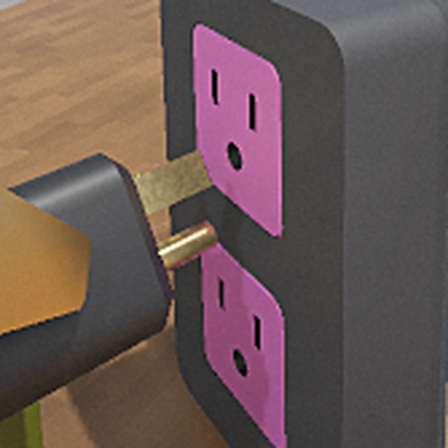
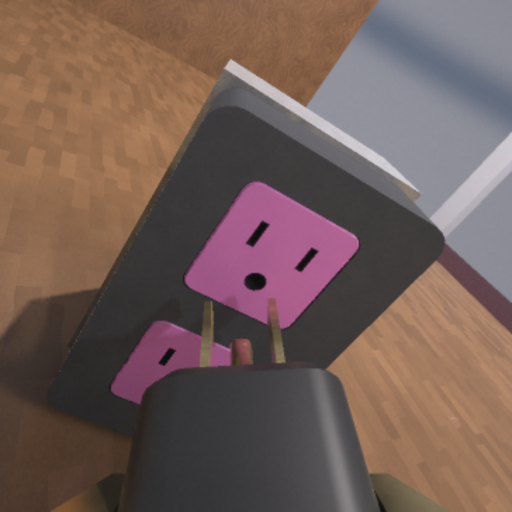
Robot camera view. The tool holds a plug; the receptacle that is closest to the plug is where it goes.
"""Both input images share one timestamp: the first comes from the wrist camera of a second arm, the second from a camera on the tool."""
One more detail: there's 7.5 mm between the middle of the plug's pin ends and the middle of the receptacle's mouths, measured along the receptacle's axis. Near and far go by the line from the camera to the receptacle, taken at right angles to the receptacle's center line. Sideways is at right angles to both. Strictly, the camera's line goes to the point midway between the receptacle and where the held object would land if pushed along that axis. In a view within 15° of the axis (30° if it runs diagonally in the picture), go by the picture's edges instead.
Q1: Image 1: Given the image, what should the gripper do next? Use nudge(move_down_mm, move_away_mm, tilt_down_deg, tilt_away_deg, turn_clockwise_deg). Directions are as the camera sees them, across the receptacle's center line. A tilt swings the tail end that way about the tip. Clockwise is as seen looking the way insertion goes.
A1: nudge(-10.3, -6.4, -5, 3, 32)
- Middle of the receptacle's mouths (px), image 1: (233, 126)
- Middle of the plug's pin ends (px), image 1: (199, 200)
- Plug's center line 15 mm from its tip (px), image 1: (125, 235)
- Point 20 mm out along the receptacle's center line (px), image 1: (130, 157)
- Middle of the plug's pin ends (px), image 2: (240, 325)
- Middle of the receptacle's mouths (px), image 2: (269, 263)
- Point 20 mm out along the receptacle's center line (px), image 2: (275, 339)
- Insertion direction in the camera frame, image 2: [0.00, -0.39, 0.92]
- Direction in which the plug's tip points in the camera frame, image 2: [-0.06, -0.47, 0.88]
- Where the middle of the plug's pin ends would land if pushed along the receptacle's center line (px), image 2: (241, 300)
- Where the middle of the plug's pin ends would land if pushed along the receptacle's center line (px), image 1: (235, 188)
